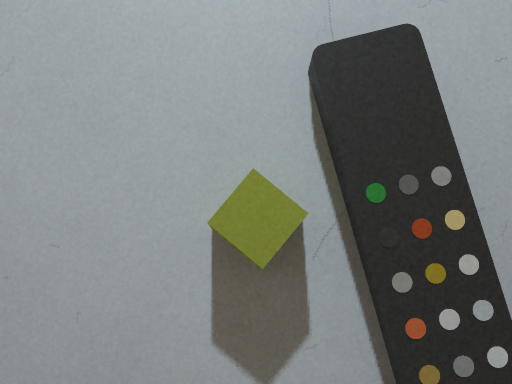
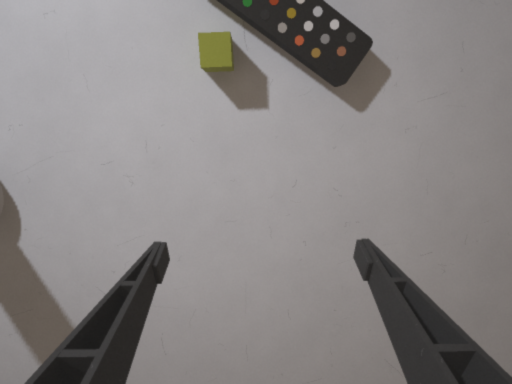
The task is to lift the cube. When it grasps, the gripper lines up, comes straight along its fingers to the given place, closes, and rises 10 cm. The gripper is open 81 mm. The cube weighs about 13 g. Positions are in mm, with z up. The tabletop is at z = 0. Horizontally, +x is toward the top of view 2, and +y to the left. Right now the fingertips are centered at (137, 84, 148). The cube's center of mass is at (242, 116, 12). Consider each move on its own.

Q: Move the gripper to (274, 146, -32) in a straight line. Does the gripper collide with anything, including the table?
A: Yes.

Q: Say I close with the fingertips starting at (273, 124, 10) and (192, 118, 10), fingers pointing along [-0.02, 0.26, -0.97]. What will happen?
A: It's held firmly, and lifts cleanly.

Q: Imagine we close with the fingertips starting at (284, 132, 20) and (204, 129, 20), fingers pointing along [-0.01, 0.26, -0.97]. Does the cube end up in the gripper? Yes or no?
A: Yes

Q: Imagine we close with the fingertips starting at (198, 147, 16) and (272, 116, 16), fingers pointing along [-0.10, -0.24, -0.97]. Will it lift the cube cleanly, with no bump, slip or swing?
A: No

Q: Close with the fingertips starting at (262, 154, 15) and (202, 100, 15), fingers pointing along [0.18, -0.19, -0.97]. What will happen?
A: It slips out as the fingers close.

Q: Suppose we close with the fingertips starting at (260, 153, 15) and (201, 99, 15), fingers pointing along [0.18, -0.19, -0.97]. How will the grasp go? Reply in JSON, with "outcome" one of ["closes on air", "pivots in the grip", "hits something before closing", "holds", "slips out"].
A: {"outcome": "slips out"}

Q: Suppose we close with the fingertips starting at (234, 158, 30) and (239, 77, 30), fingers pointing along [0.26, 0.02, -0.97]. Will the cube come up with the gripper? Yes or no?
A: No

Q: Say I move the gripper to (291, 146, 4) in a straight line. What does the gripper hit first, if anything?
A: The remote

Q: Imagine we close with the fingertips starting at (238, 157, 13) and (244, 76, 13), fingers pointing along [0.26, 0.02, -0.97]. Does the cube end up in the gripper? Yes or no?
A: Yes

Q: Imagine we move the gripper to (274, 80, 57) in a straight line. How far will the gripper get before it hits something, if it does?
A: All the way
